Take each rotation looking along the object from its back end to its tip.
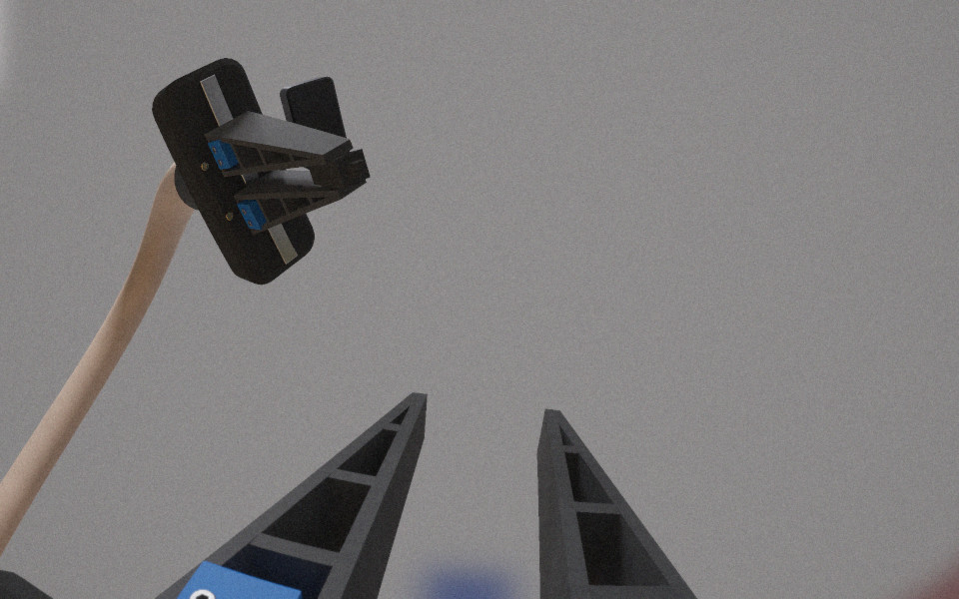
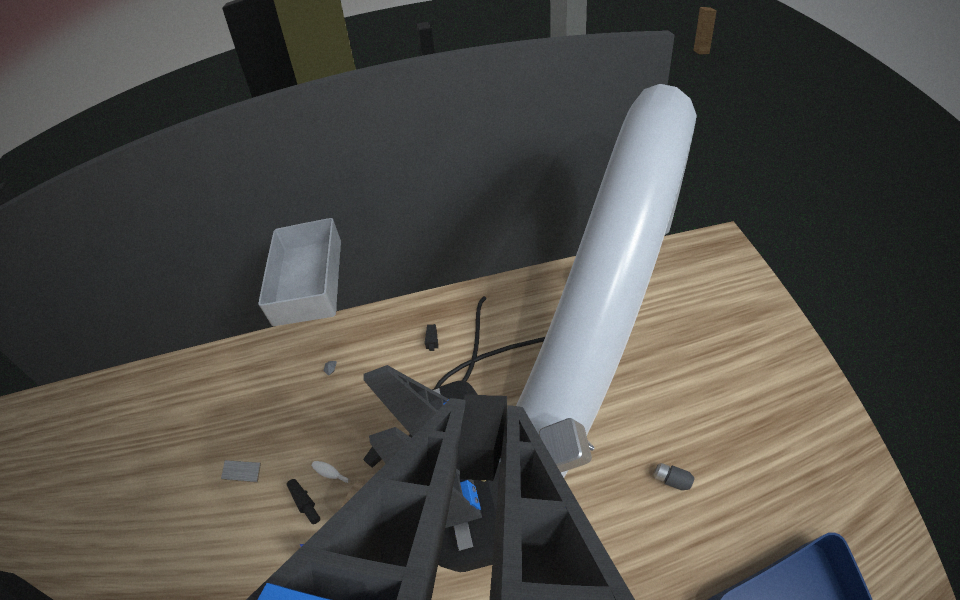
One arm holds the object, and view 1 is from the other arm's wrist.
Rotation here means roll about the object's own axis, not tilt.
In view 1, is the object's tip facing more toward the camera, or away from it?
Toward
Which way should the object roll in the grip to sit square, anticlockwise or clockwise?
Clockwise
